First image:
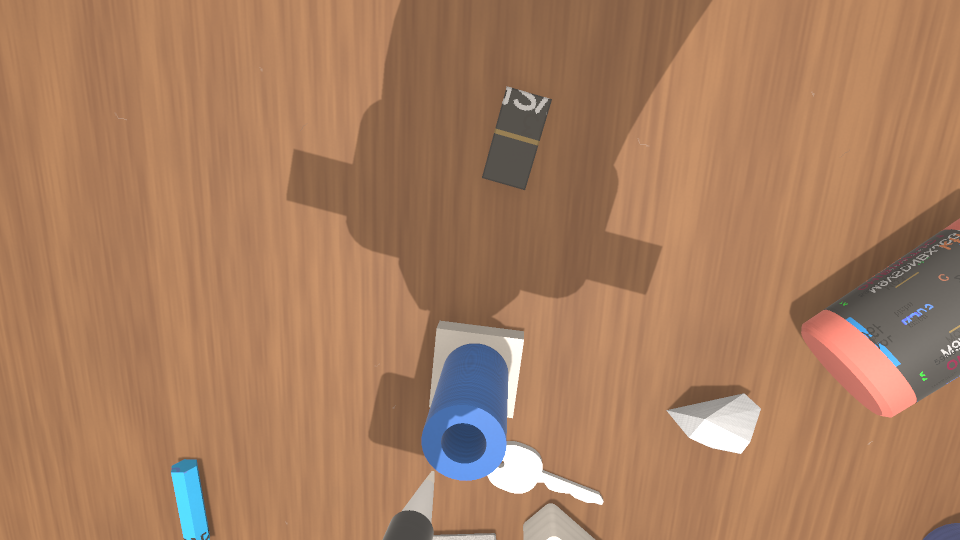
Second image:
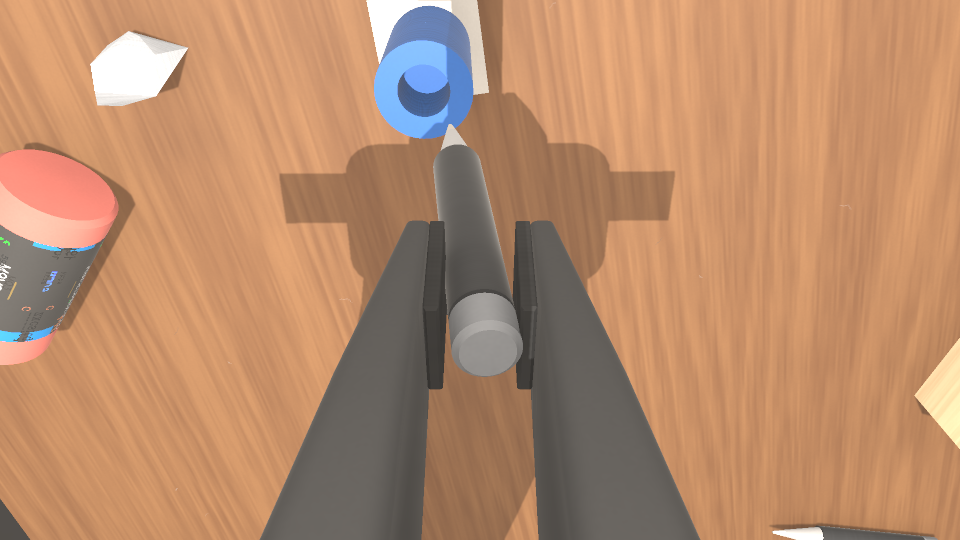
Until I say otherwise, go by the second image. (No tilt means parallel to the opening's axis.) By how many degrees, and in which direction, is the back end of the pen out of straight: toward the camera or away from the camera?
2°, away from the camera

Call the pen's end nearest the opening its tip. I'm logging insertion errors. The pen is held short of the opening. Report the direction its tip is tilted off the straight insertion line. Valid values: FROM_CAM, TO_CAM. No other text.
TO_CAM

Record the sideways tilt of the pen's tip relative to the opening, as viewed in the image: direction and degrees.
Left, 4°

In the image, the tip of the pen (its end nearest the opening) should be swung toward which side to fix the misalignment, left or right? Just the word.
right

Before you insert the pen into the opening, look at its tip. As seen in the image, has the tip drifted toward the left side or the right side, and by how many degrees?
The left side, 4 degrees

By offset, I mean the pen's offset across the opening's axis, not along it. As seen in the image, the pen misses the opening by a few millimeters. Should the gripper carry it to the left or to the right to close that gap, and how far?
To the left, 7.5 mm

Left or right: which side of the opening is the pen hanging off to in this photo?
right

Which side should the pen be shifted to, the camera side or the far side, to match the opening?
The camera side, 1.8 mm.
